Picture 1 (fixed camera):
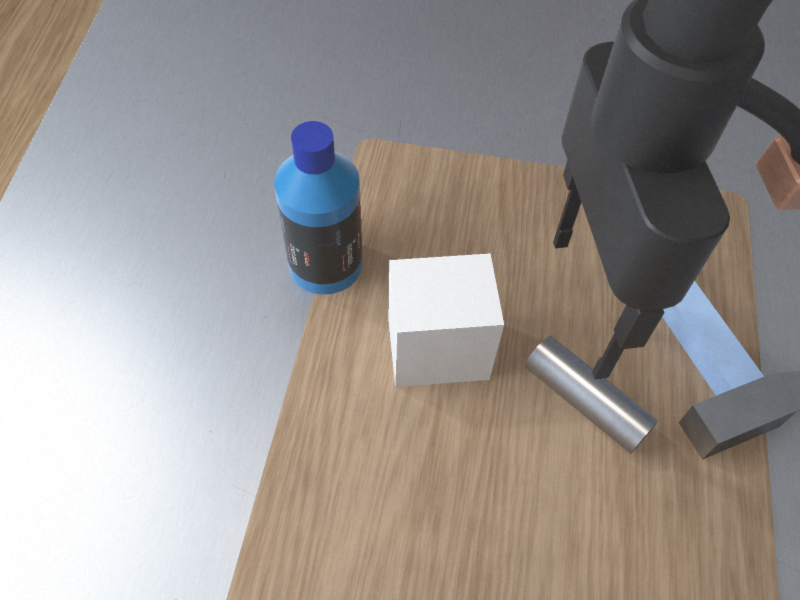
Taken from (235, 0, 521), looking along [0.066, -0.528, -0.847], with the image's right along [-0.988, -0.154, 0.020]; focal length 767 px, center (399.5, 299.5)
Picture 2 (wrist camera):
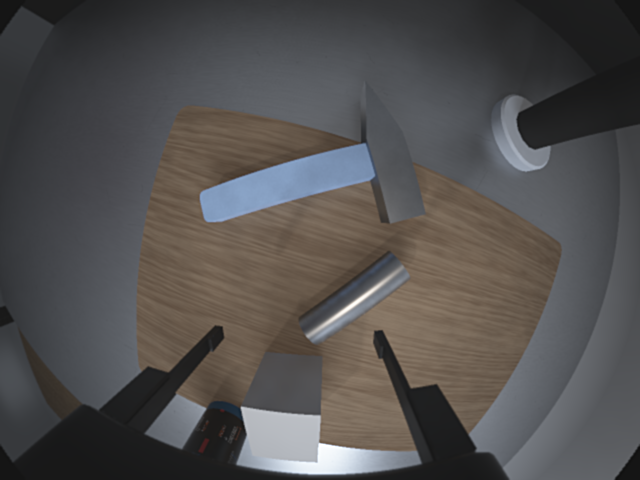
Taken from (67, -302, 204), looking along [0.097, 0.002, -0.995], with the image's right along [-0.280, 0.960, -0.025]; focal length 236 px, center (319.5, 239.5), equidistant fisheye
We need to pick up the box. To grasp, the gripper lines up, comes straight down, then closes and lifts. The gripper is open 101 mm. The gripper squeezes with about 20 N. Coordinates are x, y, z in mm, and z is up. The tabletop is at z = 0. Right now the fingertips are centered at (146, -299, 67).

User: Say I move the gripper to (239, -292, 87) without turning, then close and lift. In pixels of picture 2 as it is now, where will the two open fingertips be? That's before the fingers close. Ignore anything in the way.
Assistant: (214, 431) and (339, 444)

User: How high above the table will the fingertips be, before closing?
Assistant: 87 mm

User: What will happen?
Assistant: The fingers miss it, and close on air.
